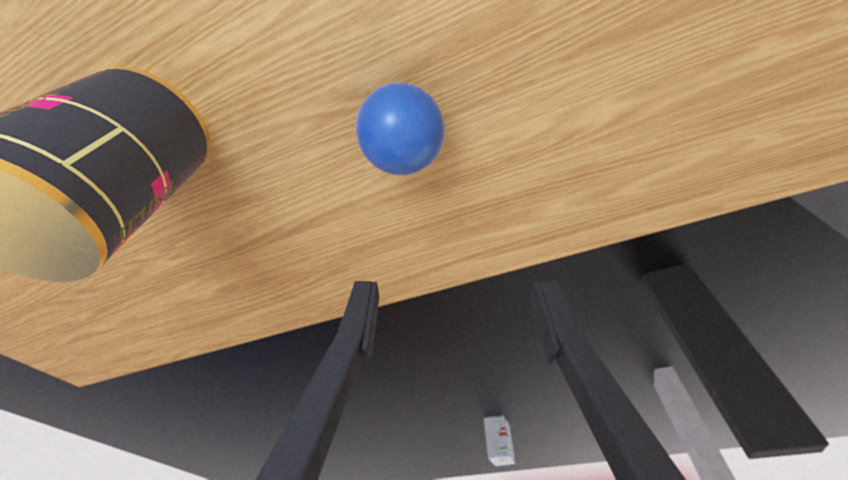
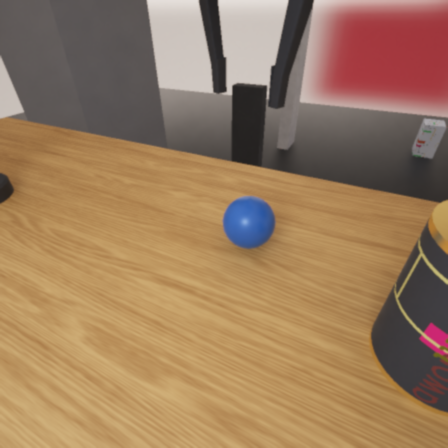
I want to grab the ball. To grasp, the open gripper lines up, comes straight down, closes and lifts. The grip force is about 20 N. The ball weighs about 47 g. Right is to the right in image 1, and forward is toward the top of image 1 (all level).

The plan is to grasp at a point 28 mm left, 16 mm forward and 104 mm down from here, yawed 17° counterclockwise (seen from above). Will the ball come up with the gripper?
Yes.
